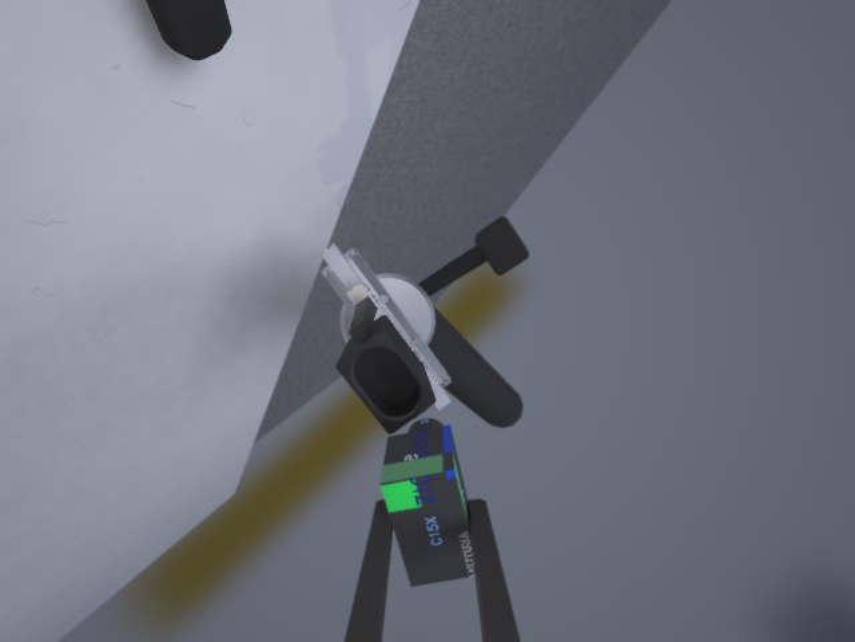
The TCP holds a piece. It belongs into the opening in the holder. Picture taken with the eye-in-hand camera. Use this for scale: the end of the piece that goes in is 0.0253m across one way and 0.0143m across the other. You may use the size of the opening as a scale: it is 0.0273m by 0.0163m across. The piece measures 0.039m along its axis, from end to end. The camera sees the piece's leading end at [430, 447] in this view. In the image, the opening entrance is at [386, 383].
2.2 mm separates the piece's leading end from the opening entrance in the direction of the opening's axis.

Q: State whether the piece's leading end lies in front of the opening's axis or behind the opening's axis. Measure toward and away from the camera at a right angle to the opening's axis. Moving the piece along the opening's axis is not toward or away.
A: behind
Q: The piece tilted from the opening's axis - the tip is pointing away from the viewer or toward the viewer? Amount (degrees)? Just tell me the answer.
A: toward, 8 deg
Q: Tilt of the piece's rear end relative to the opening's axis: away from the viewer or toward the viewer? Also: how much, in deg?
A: away, 8 deg
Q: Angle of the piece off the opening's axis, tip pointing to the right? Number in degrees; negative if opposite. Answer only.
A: 6
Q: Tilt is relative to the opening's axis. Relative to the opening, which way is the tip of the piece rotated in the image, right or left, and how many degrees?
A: Right, 6 degrees
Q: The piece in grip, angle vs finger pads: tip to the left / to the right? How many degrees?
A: 0 deg
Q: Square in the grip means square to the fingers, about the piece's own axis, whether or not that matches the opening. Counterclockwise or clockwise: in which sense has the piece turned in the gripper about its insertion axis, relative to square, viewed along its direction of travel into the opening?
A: Counterclockwise
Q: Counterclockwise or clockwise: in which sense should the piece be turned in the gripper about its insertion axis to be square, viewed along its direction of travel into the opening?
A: Clockwise
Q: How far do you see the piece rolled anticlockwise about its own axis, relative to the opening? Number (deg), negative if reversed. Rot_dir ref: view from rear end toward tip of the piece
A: -23
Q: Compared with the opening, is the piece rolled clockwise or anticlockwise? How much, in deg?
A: clockwise, 23 deg
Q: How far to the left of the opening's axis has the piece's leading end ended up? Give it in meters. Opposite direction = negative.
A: -0.0122
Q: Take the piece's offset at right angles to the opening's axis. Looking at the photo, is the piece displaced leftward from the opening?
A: No
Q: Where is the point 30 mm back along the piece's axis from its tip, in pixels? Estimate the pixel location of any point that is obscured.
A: [431, 508]
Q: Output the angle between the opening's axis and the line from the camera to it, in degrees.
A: 16 deg
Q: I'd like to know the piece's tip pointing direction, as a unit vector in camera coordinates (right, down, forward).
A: [0.00, -0.29, 0.96]
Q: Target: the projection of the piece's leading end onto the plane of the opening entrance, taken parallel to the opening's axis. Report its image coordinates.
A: [430, 445]
